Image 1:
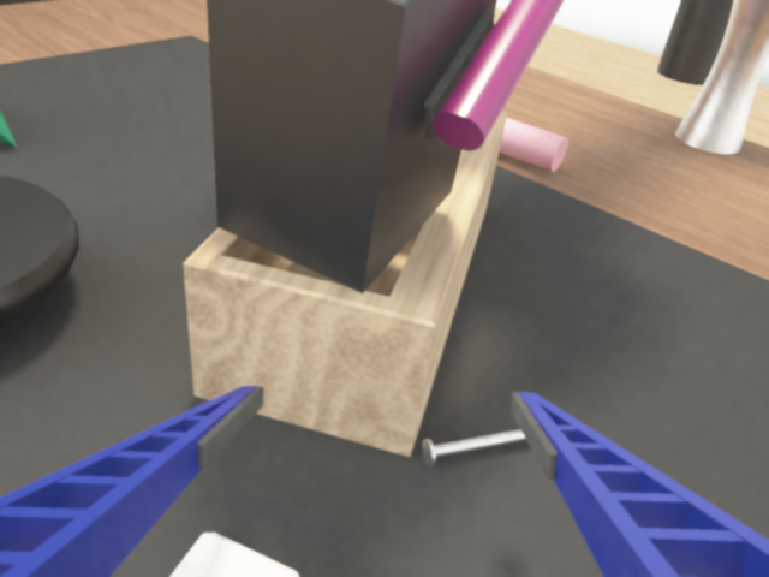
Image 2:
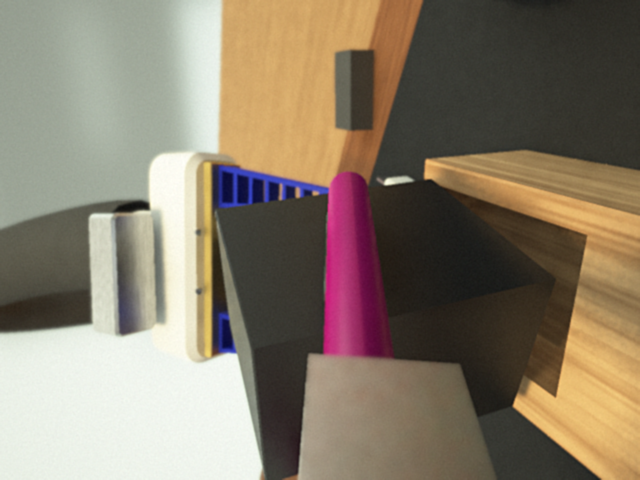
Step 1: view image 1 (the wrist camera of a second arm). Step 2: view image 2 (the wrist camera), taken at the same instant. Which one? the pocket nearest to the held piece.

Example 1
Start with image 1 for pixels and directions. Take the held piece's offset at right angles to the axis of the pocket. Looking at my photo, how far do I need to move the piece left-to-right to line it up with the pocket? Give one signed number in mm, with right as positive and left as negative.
-0.8 mm

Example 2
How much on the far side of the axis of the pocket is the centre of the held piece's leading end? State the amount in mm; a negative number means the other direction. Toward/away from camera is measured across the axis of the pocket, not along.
-1.4

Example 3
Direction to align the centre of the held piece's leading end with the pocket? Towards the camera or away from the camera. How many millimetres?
Away, 1.4 mm

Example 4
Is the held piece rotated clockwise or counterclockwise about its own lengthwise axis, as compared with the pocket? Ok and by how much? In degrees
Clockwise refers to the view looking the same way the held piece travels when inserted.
Clockwise, 11.8°

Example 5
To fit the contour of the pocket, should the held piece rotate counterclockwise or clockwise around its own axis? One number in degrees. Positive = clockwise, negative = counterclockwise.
-11.8

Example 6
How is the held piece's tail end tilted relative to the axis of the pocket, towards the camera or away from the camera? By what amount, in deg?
Towards, 6.6°

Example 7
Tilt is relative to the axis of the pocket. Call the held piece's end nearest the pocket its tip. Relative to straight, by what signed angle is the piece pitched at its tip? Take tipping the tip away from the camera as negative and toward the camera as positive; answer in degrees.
-6.6°

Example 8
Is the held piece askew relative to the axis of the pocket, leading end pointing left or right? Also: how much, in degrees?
Left, 1.4°

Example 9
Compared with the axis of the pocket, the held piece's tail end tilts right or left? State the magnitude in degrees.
Right, 1.4°

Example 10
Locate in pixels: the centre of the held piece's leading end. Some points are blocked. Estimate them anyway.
(343, 209)

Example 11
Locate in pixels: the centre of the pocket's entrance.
(339, 223)

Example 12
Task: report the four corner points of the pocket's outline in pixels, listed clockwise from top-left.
(301, 168), (435, 197), (389, 296), (220, 255)

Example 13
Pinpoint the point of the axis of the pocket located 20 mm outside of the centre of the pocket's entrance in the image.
(344, 160)

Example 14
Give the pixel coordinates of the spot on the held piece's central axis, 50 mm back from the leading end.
(362, 37)

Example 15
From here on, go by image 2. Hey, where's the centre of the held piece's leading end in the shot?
(470, 282)

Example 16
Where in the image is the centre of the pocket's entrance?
(487, 277)

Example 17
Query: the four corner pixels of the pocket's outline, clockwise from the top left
(433, 183), (587, 235), (556, 398), (425, 303)

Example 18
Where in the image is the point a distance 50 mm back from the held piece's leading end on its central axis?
(313, 317)

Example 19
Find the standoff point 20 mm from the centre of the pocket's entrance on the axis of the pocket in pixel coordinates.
(433, 289)

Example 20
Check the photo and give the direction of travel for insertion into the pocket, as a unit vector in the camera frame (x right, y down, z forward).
[0.91, -0.14, 0.39]

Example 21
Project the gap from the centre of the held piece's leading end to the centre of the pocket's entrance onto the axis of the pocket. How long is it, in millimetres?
5.5 mm

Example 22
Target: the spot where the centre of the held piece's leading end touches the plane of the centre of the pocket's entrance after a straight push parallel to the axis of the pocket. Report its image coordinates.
(484, 279)

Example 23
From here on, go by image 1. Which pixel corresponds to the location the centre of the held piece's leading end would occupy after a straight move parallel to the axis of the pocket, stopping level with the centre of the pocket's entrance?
(341, 226)
